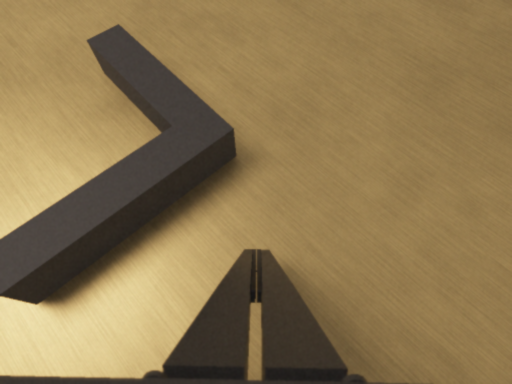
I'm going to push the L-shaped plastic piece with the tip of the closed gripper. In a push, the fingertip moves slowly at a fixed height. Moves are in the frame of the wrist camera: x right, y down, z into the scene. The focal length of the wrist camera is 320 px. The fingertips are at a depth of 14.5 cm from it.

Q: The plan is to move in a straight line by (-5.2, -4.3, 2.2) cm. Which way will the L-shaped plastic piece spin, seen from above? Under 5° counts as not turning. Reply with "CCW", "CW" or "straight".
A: straight

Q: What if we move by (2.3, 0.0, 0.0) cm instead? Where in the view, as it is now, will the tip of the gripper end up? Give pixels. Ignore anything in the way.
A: (307, 253)

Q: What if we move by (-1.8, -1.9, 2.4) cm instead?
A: (222, 209)

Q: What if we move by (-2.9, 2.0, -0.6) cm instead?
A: (191, 302)
